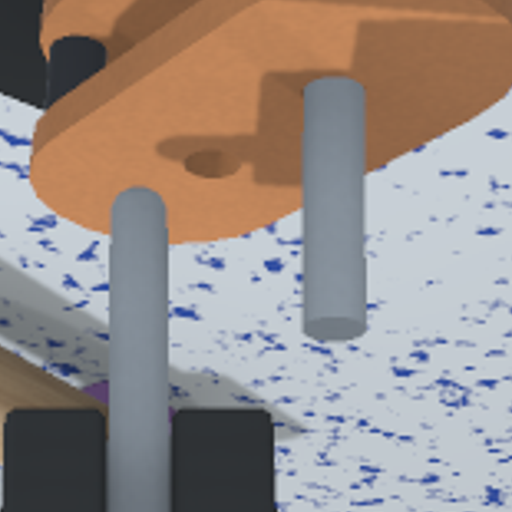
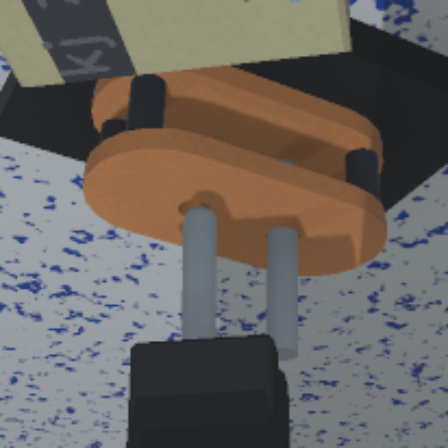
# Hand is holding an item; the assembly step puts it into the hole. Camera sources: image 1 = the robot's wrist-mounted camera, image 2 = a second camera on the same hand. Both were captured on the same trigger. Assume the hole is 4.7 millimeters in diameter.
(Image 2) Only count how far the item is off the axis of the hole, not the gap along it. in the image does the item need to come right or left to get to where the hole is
left

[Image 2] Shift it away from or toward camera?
Away

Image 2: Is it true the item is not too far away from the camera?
Yes

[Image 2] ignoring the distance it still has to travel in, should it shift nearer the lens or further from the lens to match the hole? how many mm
further from the lens, 6.1 mm

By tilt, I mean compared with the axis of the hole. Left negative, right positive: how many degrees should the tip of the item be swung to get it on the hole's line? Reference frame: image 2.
2°

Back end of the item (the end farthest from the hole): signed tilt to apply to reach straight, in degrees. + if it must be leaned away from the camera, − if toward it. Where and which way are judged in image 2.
-2°

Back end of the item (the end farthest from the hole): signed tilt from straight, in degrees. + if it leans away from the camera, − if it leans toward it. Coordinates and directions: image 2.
2°
